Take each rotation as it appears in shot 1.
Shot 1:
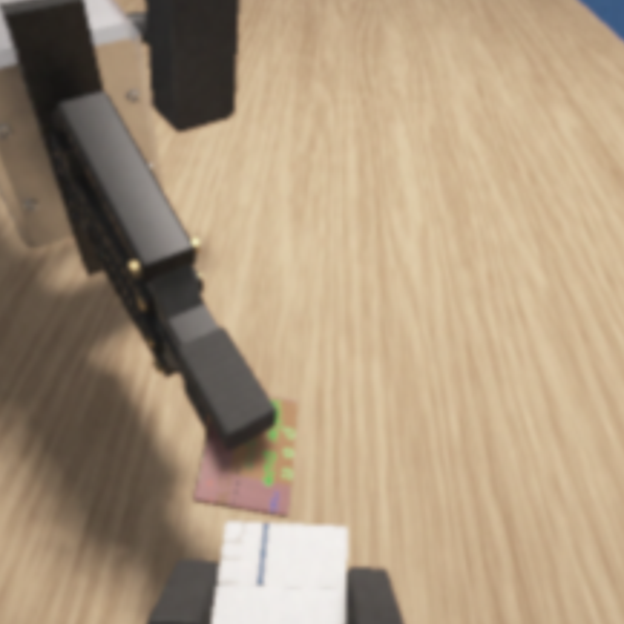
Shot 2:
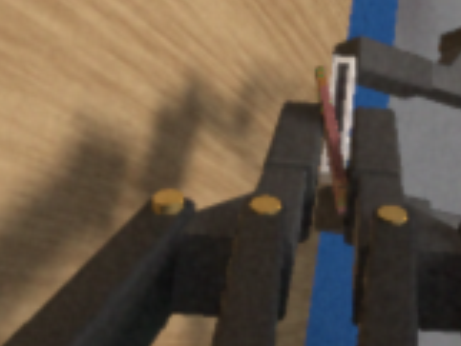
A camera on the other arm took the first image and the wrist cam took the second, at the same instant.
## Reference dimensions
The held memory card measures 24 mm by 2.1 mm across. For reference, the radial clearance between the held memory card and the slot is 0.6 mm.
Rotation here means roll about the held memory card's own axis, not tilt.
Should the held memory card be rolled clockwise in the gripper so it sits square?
No
